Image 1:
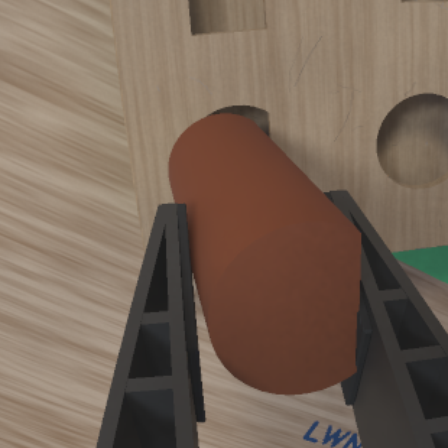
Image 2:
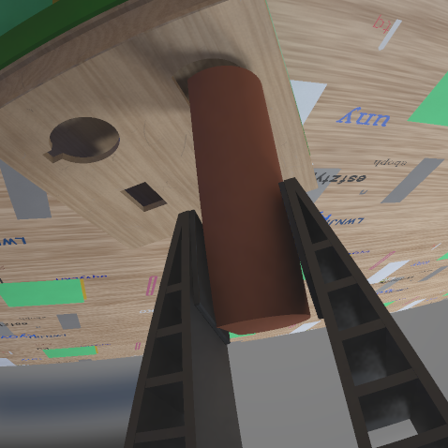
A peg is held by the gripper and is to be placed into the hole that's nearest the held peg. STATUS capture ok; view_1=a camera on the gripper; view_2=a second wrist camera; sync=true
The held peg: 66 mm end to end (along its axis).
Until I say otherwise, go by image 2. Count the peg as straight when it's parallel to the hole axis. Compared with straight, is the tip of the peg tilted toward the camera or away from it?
The tip is tilted 4° toward the camera.
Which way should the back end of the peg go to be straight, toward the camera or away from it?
Toward the camera, by 4°.
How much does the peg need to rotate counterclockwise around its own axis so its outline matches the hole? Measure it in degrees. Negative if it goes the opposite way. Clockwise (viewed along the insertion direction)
2
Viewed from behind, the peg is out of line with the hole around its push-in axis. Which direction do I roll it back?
Counterclockwise
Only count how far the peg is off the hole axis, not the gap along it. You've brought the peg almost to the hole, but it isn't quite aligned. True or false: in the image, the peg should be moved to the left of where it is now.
True
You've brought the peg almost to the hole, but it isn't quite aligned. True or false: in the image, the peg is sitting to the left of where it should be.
False
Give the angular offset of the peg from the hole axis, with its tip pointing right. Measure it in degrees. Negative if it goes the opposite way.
4
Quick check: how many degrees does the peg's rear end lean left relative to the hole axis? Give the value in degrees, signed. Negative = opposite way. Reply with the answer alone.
4
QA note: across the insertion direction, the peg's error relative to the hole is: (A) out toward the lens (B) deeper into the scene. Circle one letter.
A
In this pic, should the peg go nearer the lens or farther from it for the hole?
Farther
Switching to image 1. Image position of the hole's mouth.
[239, 159]
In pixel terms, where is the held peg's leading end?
[223, 168]
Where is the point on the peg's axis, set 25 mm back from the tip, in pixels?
[245, 206]
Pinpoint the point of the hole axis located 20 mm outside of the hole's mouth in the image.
[249, 192]
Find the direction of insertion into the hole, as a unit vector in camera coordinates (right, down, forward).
[-0.14, -0.42, 0.89]
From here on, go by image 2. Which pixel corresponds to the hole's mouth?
[207, 90]
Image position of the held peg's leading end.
[221, 94]
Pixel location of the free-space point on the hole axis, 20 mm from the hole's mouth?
[218, 142]
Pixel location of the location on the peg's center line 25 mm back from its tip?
[232, 168]
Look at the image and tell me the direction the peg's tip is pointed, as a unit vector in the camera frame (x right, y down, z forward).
[-0.16, -0.91, 0.38]
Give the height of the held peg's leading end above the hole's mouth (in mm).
3.8 mm
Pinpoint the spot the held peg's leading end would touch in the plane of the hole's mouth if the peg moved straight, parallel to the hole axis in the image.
[218, 85]
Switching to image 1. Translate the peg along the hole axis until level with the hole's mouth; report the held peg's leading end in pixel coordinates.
[222, 162]
